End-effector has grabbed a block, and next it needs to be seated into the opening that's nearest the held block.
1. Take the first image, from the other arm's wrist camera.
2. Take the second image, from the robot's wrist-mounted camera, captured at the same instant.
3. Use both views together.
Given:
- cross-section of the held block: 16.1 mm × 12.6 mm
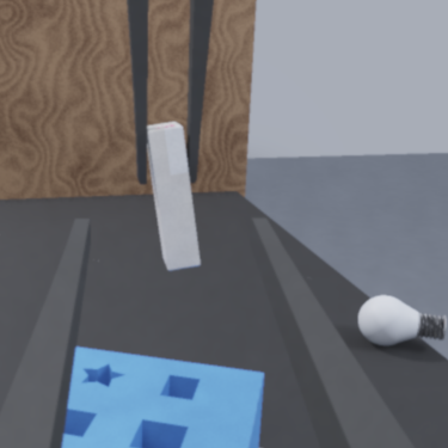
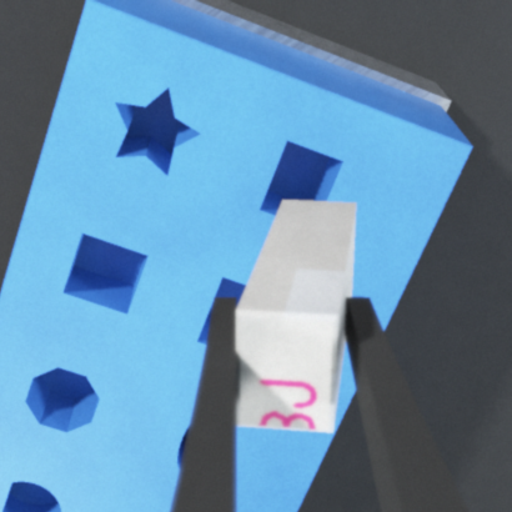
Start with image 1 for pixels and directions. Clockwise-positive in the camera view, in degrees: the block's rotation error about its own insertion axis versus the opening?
-21°
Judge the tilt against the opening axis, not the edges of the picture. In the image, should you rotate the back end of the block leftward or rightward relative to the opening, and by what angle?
Rightward, 9°
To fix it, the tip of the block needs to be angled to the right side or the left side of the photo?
It needs to be angled to the left side.
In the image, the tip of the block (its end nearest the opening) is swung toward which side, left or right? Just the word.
right
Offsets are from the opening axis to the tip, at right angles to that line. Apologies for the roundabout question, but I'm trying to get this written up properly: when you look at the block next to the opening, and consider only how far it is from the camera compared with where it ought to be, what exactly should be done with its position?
Move it closer to the camera
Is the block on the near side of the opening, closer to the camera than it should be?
No
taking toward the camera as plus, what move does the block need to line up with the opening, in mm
+5.5 mm
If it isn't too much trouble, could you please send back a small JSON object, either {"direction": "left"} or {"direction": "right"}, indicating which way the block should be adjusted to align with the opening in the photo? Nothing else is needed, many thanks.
{"direction": "right"}
